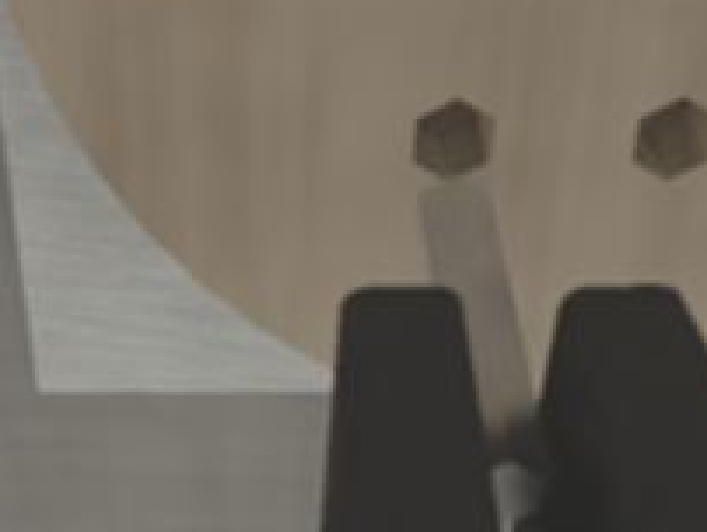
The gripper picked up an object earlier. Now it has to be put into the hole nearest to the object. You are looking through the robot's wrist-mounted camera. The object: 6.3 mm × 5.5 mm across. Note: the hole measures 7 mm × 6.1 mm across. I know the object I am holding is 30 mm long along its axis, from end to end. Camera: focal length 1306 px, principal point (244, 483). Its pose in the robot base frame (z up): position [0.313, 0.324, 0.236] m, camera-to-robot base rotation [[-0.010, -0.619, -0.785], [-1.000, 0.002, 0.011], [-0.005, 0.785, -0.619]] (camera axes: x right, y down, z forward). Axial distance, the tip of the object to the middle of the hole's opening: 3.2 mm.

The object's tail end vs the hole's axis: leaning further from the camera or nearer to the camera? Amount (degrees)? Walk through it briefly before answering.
Tip at (450, 207)
30 mm back along its center line: (503, 492)
If it were straight, that would be at (508, 453)
The difference has a component of 38.6 px further from the camera
At about 12.69 px/mm, that's 38.6 / 12.69 = 3.0 mm
Its tail end leans asin(3.0 / 30) = 6° that way, so its tip points nearer to the camera
Answer: 6 degrees further

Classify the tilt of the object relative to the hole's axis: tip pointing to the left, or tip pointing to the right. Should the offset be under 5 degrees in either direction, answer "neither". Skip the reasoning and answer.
neither

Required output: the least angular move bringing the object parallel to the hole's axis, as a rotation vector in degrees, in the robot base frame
[0, 6, 0]

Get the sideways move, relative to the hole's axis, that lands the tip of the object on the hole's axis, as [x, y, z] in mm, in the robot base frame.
[3.9, -0.2, -0.8]

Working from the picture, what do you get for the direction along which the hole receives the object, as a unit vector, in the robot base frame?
[-0.20, 0.00, -0.98]

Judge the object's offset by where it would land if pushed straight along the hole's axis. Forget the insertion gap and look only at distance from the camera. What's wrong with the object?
Too far from the camera.
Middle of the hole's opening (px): (453, 140)
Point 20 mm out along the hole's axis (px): (488, 277)
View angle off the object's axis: 35 degrees
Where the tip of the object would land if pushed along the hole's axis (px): (446, 188)
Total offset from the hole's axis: 4.0 mm
